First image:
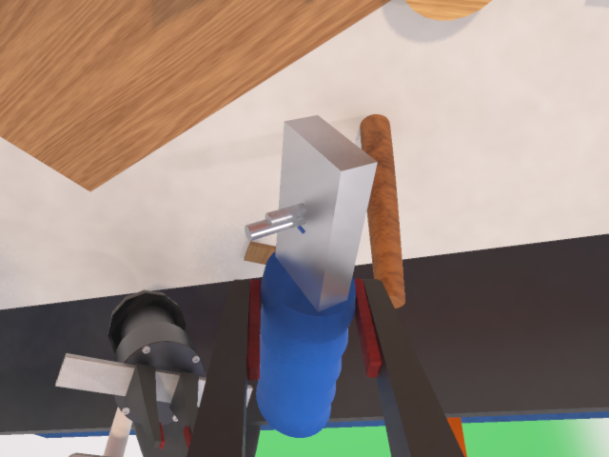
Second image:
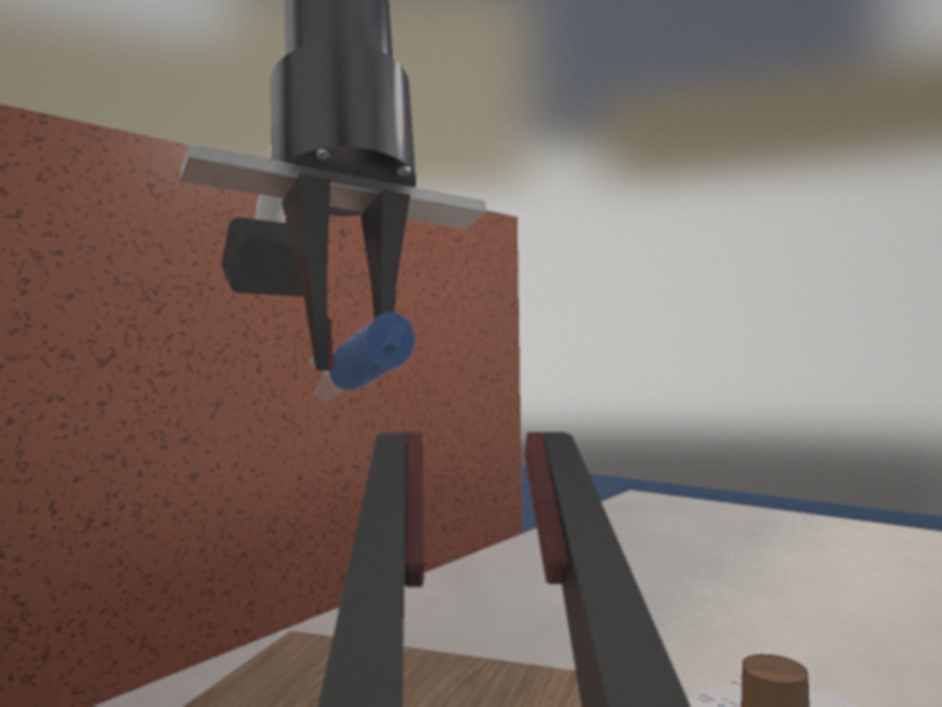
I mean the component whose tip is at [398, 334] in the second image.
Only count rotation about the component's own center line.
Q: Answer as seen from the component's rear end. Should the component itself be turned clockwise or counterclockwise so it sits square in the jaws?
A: Clockwise
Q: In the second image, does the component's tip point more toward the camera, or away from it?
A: Toward
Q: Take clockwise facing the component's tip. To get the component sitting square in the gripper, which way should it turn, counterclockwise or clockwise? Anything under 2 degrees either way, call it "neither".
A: Counterclockwise
